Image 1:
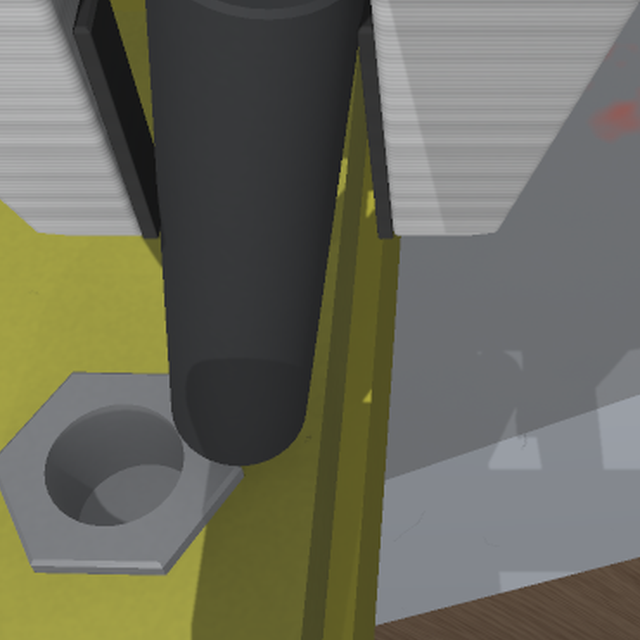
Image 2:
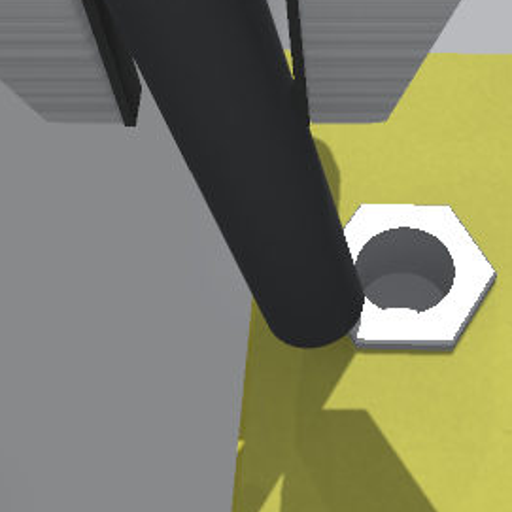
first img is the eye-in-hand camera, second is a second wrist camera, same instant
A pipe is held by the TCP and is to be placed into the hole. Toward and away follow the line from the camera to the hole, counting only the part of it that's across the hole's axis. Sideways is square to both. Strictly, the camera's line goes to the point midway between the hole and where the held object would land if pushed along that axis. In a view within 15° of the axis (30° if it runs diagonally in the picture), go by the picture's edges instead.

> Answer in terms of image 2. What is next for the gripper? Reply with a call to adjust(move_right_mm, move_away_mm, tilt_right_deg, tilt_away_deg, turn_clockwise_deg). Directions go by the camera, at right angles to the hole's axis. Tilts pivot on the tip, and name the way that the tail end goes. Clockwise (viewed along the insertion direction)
adjust(10.6, 4.9, 10, -5, 0)

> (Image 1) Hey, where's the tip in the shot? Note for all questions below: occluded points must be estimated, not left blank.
(239, 404)

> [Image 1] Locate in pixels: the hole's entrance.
(114, 463)

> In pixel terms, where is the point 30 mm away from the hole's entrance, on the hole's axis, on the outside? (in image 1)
(12, 254)

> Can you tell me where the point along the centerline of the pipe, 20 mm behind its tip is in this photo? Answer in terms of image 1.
(244, 288)

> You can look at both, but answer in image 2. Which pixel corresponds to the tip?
(314, 303)

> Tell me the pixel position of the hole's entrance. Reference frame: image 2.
(404, 269)

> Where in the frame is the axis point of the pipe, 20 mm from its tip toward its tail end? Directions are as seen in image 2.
(270, 197)

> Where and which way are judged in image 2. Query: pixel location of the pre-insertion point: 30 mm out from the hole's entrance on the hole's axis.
(414, 110)

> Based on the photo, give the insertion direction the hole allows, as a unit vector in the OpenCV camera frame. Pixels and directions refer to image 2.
[0.00, 0.54, 0.84]

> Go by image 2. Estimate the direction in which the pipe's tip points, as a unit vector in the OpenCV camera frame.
[0.17, 0.59, 0.79]

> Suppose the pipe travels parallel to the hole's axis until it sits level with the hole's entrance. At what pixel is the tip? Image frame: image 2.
(314, 308)

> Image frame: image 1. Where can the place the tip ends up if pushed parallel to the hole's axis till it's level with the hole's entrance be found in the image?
(241, 412)
